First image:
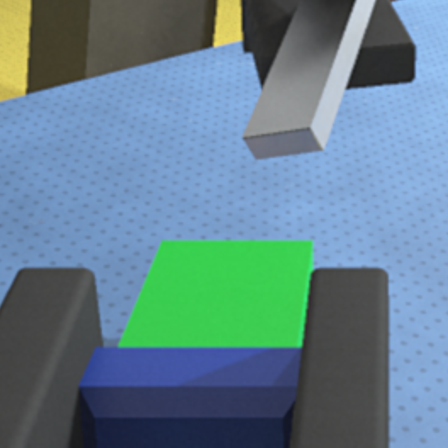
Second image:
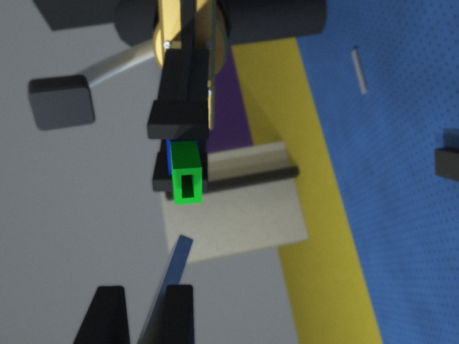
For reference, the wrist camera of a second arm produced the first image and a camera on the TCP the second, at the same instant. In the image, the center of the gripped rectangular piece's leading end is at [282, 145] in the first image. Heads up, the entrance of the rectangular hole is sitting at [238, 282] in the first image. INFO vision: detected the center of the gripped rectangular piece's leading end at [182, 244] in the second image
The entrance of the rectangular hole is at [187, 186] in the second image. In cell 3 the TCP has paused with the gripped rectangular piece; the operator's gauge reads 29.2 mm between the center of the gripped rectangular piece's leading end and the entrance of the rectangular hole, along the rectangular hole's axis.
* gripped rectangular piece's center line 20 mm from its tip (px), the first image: [317, 54]
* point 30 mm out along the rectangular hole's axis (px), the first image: [267, 170]
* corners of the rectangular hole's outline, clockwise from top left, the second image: [181, 175], [194, 174], [194, 197], [182, 198]
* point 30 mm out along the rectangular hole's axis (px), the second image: [195, 239]
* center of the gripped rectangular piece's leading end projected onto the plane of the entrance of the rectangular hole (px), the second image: [177, 191]
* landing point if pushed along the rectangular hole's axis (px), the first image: [256, 249]
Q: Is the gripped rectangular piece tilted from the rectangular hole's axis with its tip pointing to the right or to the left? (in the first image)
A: left
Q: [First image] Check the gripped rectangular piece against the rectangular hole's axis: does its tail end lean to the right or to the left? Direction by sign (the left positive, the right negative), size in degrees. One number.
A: -6
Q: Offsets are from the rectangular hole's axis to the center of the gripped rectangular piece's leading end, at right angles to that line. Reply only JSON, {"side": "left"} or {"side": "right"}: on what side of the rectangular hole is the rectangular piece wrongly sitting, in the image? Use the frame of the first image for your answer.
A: {"side": "right"}
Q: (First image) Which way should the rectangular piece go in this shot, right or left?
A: It should go left.
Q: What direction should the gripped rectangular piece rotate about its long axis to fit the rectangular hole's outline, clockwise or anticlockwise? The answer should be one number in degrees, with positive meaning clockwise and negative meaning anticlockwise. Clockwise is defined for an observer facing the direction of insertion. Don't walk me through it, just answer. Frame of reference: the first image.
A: -20
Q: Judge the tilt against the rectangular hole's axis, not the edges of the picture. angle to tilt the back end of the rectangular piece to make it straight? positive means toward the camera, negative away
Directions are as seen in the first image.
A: -24°
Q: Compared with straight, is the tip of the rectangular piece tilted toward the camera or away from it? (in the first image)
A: The tip is tilted 24° away from the camera.
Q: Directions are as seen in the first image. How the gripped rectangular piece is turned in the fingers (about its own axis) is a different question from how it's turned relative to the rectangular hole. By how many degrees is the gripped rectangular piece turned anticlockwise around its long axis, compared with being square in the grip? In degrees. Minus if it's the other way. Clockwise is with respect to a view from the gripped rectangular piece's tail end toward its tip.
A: -20
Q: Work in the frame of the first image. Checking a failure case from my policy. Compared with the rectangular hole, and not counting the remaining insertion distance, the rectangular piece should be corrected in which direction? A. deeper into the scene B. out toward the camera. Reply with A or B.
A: A
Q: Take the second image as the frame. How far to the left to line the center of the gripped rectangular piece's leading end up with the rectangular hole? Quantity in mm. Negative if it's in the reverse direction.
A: -4.6
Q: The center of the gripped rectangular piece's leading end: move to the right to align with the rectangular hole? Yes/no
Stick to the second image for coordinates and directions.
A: yes
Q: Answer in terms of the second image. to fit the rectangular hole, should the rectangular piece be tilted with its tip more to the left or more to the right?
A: left
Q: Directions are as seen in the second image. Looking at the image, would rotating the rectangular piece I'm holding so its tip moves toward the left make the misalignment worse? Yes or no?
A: No
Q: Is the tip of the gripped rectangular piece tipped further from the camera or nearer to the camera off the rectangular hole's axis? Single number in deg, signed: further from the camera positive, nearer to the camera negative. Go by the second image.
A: -10
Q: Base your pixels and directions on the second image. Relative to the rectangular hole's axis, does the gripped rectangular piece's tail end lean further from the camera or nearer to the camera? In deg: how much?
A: 10 deg further
